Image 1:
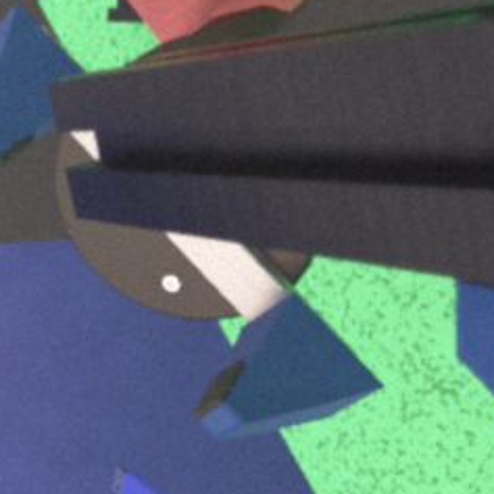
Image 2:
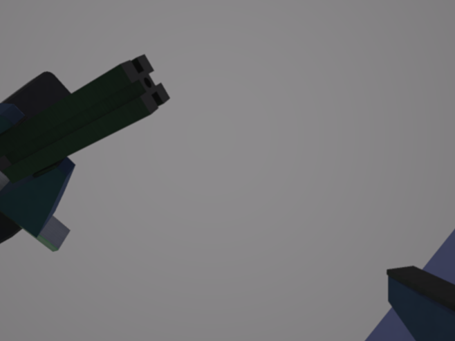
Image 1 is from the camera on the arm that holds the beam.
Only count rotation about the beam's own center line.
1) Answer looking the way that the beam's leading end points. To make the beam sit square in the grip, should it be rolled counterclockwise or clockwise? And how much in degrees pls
Clockwise, 13.1°
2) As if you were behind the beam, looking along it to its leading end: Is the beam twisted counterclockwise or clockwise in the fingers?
Counterclockwise
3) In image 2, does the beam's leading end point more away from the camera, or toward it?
Toward
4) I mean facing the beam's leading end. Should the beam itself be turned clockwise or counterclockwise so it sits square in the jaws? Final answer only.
Counterclockwise
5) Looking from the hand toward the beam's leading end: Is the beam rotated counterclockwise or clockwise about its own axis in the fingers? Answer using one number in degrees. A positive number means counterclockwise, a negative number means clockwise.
13.1
